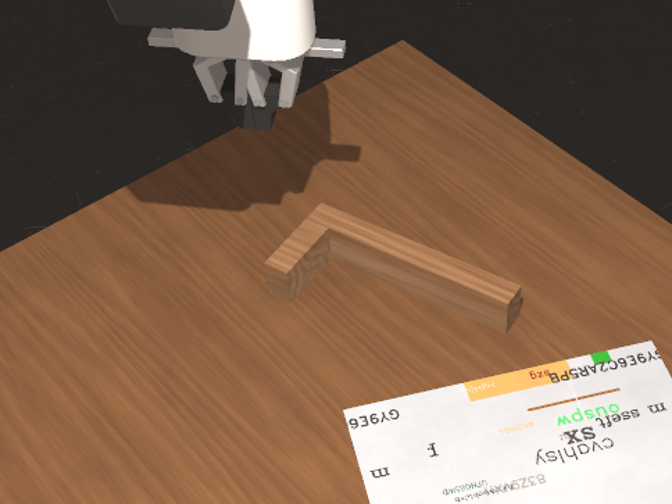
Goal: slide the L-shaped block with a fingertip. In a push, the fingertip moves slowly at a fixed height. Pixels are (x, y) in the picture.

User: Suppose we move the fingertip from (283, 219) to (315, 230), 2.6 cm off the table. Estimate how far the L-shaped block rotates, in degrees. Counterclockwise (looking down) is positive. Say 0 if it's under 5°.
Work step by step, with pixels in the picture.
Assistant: In the picture, it goes mostly right.
The center of mass is at (383, 265). Projected to the push's height, it's at (383, 254).
The push's line passes through the center of mass.
Pushing right, through the center of mass, slides it with almost no turn.
Answer: 0
